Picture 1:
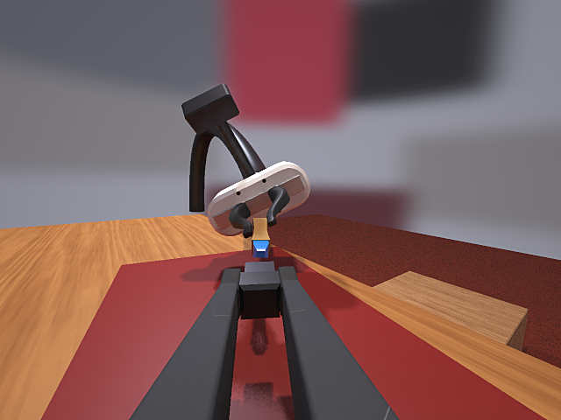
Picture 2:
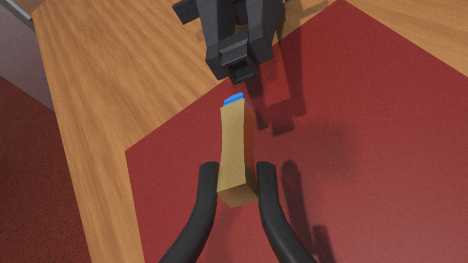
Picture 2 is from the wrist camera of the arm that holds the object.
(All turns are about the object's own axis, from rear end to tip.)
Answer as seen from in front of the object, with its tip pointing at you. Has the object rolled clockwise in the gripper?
Yes
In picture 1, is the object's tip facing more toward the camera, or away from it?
Toward
